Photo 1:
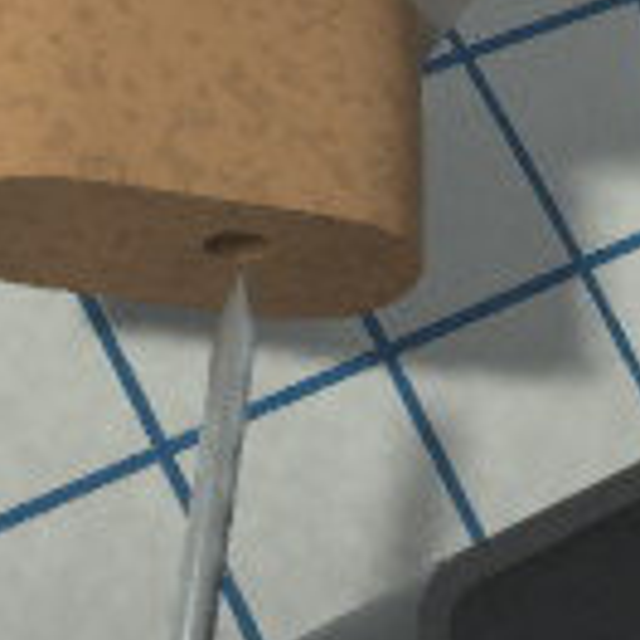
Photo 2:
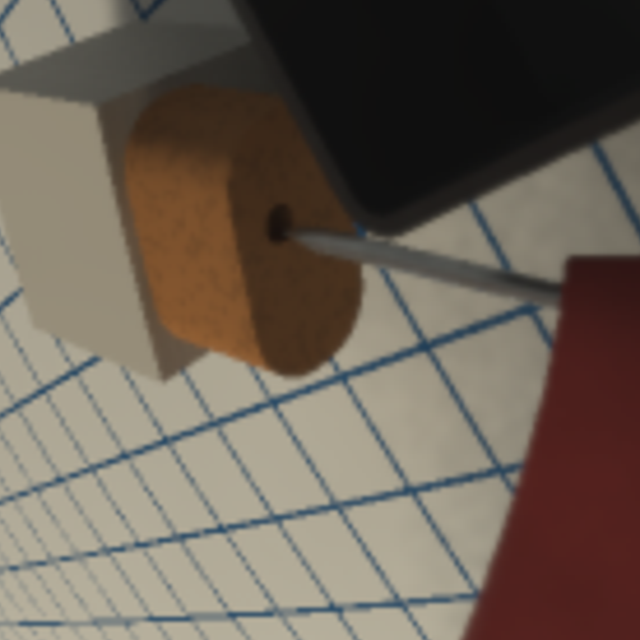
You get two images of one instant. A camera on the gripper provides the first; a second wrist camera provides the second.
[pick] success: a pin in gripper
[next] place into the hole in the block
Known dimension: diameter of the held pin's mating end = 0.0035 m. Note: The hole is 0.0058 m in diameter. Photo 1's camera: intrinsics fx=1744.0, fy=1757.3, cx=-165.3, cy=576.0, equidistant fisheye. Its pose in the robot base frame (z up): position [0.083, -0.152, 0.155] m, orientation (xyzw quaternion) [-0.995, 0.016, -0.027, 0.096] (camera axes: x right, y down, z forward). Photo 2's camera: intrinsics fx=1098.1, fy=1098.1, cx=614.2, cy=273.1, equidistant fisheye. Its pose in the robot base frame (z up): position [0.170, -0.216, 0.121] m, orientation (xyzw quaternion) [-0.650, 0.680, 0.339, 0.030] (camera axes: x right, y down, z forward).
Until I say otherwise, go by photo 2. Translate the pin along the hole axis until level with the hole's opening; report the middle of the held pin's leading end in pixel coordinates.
(272,227)

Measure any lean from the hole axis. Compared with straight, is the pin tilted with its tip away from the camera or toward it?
It's tilted with its tip toward the camera.

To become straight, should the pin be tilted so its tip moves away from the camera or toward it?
It should be tilted so its tip moves away from the camera.

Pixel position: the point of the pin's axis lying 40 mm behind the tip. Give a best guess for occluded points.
(549,294)

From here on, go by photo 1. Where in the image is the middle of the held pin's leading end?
(243,272)

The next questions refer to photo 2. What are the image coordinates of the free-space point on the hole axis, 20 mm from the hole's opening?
(388,250)

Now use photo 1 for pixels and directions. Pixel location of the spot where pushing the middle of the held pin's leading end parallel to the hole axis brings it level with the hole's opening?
(244,239)

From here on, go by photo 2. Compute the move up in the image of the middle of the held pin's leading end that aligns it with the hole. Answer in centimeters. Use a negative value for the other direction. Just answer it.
+0.1

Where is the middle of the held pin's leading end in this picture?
(286,231)

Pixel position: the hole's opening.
(280,223)

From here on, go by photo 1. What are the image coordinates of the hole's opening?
(237,246)

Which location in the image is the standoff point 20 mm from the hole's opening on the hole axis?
(228,485)

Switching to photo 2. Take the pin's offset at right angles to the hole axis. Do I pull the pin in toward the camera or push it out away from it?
Push it out away from the camera, 1 mm.

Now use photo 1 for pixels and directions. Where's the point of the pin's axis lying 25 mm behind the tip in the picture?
(200,583)

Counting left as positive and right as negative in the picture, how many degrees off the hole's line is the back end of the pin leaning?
5°

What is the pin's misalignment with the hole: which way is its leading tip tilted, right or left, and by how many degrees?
Right, 5 degrees
